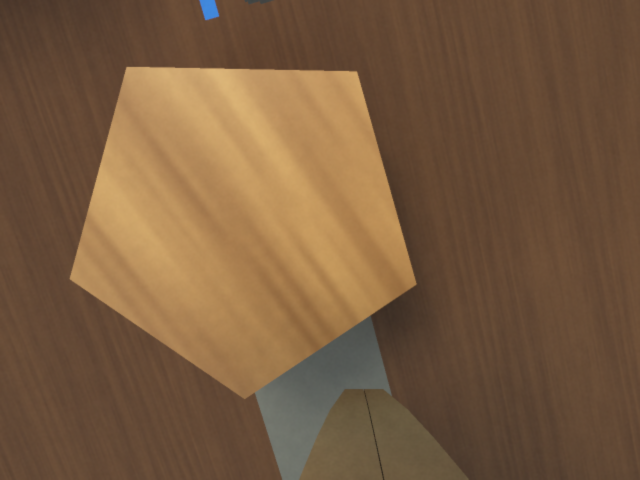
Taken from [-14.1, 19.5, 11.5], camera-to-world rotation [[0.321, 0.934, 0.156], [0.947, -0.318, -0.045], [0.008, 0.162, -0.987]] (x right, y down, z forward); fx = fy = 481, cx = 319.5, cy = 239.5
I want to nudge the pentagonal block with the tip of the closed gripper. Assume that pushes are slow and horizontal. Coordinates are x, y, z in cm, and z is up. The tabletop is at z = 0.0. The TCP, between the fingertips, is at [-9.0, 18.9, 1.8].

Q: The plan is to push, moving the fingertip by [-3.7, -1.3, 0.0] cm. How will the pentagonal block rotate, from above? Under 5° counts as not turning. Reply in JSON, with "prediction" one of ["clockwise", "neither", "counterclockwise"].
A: {"prediction": "clockwise"}

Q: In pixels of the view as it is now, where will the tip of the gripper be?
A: [249, 258]

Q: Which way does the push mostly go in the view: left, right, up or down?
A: up

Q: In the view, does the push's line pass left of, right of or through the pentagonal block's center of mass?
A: Left of it
